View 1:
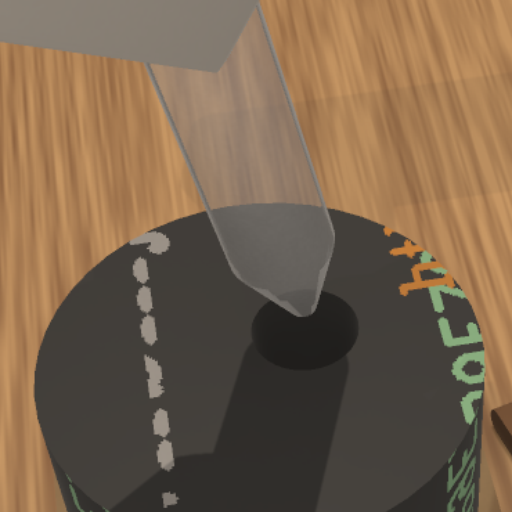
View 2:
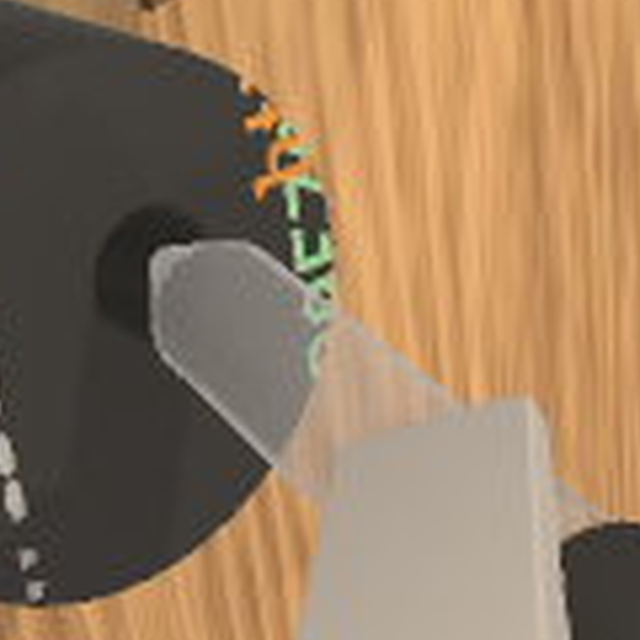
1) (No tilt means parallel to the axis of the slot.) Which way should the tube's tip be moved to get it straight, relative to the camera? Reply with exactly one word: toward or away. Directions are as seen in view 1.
toward
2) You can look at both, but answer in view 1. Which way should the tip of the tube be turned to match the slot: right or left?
Left
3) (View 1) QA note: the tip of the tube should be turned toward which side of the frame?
Left
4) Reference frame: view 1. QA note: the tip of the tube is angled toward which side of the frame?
Right
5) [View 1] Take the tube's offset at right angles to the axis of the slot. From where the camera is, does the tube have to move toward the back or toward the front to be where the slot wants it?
front
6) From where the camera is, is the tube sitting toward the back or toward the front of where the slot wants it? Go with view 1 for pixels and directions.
back
